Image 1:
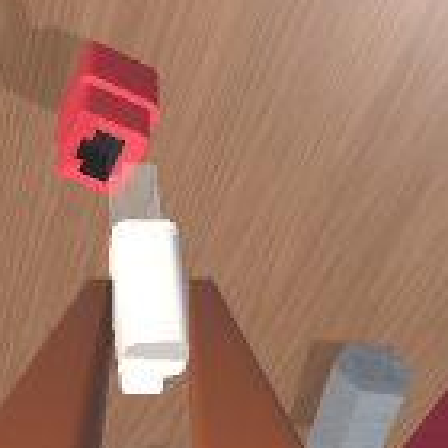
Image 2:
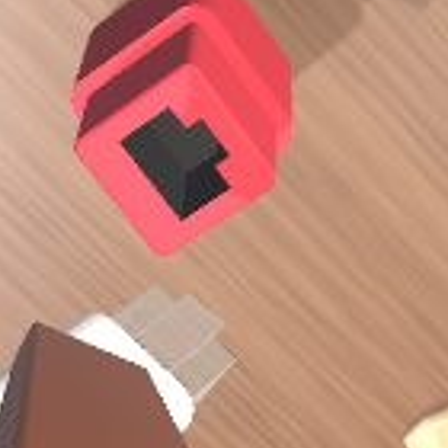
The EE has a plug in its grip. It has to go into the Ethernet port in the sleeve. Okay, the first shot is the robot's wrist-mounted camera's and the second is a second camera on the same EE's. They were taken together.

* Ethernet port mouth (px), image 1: (101, 156)
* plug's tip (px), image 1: (135, 181)
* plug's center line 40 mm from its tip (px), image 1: (153, 353)
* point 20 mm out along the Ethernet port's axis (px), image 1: (96, 200)
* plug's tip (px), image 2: (180, 340)
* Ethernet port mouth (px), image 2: (175, 164)
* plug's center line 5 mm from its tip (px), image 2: (160, 357)
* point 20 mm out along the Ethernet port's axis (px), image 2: (165, 236)
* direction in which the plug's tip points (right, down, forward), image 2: [0.47, -0.39, 0.79]
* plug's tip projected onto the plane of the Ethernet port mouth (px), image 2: (190, 248)
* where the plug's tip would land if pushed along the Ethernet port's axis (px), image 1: (137, 131)
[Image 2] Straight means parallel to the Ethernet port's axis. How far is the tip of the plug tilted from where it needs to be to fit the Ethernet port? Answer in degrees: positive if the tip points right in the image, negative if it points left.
+23°
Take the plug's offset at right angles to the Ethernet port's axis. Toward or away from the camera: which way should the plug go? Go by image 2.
Toward the camera
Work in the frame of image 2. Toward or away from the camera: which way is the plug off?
Away from the camera
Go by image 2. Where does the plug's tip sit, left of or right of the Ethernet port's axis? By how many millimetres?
right, 3 mm
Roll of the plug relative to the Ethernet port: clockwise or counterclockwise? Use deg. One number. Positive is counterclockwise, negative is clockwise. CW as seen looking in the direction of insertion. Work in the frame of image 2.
+19
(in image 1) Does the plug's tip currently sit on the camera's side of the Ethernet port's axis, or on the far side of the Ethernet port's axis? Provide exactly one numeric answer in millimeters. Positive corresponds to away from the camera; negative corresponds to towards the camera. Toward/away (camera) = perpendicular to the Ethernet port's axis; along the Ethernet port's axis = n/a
-7
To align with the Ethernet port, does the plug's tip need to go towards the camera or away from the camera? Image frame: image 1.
away
